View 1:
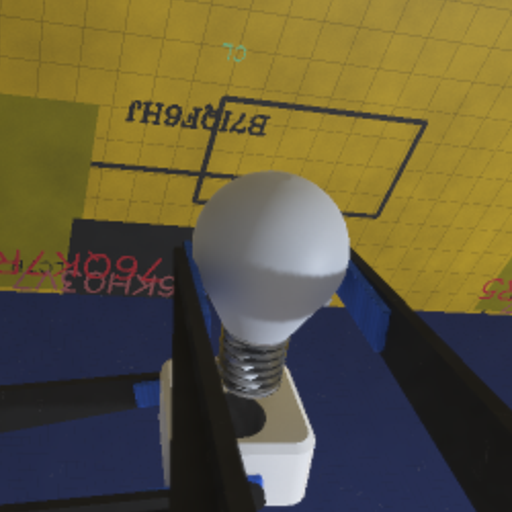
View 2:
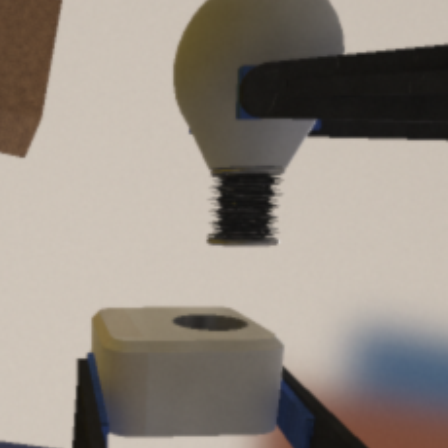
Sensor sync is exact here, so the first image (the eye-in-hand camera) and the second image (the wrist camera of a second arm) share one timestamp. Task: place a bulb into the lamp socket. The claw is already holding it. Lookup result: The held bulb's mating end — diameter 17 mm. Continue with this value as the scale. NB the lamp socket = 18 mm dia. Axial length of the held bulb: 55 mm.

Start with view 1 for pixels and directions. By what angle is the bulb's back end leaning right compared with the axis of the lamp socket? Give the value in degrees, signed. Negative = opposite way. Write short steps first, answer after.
Leading end at (248, 377)
50 mm back along its center line: (276, 198)
If it were straight, that would be at (271, 198)
The difference has a component of 5.1 px right
At about 4.65 px/mm, that's 5.1 / 4.65 = 1.1 mm
Its back end leans asin(1.1 / 50) = 1° that way, so its leading end points left
Answer: +1
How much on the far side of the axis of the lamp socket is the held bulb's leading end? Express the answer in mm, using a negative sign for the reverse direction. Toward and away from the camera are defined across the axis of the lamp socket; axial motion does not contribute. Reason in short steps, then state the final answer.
View 1: leading end at (248, 377), lamp socket at (233, 413)
View 2: leading end at (241, 244), lamp socket at (209, 322)
Let g be the gap along the axis, d the offset away from view 1's camera, and s the offset to the right in view 1
s ≈ 2.5 mm
In view 1 it looks 9.4 mm out along the axis: 0.73 g + 0.68 d - 0.01 s = 9.4
In view 2 it looks 6.1 mm across the axis (right is positive): -1.0 d - 0.03 s = 6.1
Solving: g = 18.7 mm, d = -6.2 mm
Answer: -6.2
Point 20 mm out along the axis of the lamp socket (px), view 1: (240, 356)
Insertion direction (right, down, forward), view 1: [-0.03, 0.90, 0.43]
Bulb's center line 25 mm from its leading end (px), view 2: (250, 131)
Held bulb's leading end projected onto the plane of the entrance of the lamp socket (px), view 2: (235, 321)
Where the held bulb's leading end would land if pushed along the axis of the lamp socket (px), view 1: (240, 431)
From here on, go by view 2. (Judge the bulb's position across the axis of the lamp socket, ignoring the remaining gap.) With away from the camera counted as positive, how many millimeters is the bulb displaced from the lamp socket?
2.8 mm
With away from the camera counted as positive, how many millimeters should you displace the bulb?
-2.8 mm
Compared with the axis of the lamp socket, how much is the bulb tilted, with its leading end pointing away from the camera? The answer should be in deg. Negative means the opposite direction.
-1
